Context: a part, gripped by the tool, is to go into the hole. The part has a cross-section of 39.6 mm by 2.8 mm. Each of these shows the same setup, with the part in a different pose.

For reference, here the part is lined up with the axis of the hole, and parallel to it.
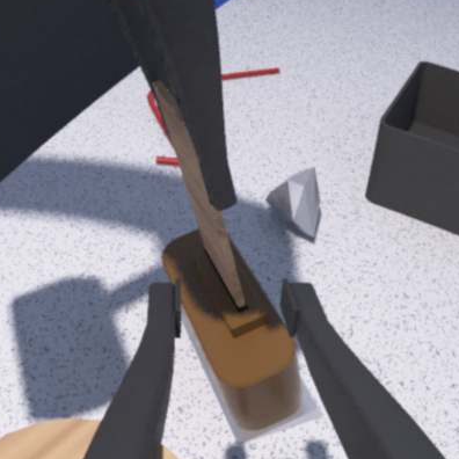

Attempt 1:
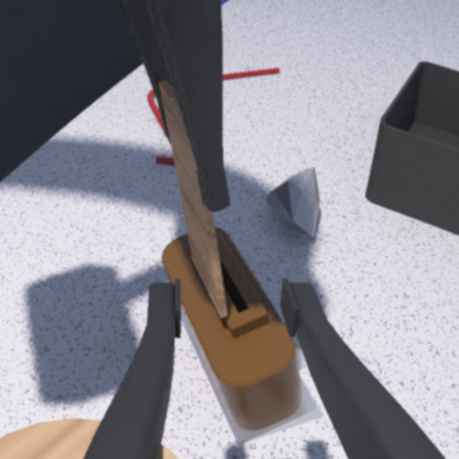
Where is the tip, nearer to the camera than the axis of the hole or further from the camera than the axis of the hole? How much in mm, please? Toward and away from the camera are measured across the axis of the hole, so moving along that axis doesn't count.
3.7 mm nearer

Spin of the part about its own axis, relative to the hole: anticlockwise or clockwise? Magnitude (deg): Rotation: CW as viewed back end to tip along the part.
2 deg clockwise

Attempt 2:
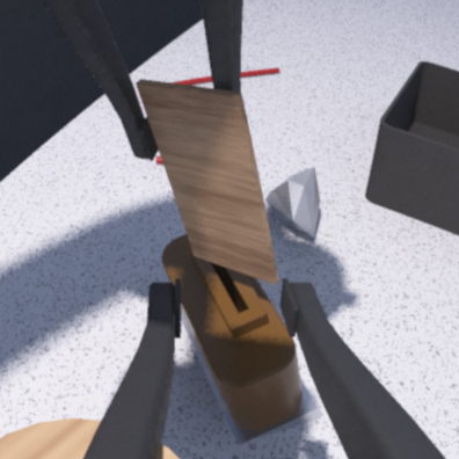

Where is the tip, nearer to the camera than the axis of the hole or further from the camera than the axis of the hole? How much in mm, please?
5.0 mm nearer

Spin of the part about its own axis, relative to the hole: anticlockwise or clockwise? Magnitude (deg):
35 deg anticlockwise

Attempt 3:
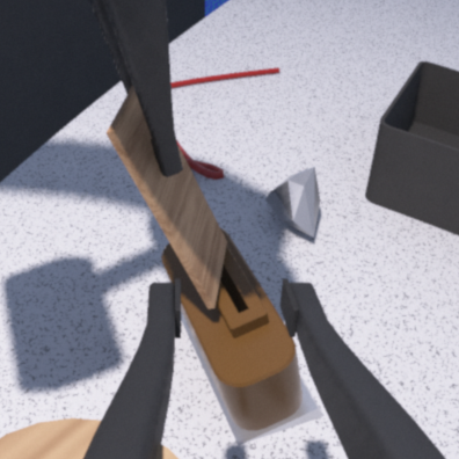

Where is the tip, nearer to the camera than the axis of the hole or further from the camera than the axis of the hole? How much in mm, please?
0.4 mm nearer

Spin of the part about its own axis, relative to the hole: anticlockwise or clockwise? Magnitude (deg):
28 deg clockwise

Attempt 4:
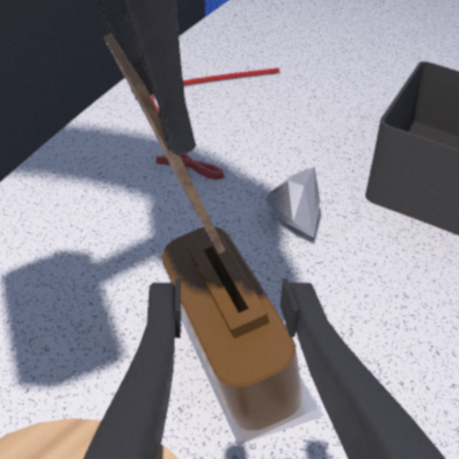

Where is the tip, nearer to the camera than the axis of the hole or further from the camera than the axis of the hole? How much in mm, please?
13.7 mm further

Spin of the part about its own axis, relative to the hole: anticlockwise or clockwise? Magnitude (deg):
1 deg clockwise

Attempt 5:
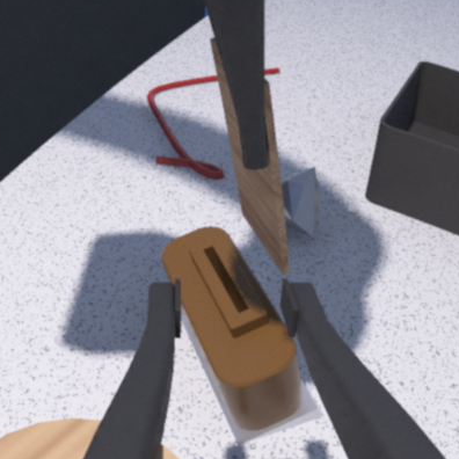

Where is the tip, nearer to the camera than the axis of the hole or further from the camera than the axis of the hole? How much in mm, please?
2.8 mm further

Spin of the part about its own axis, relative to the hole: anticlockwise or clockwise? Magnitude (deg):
0 deg

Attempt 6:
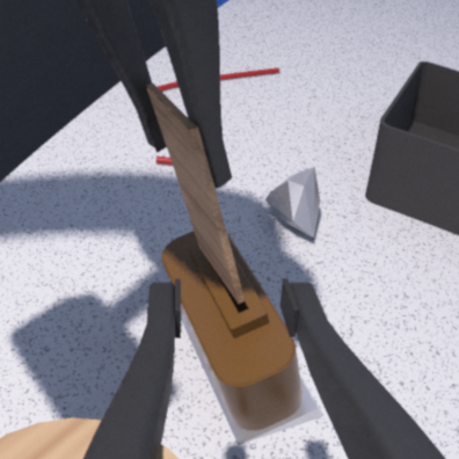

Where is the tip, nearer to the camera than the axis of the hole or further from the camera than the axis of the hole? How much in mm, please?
3.1 mm further

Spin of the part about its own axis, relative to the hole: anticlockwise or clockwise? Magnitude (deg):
4 deg anticlockwise

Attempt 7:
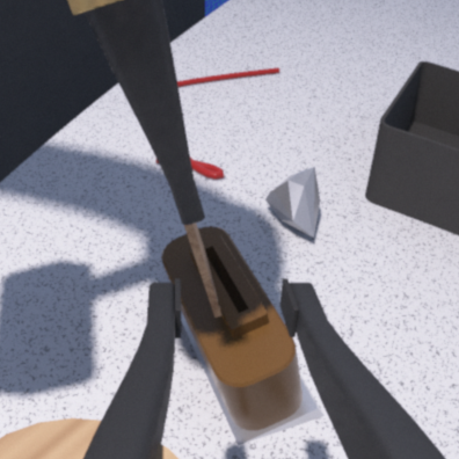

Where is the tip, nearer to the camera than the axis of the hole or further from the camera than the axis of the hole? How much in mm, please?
0.5 mm nearer

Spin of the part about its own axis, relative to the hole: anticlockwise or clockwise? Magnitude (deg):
10 deg clockwise
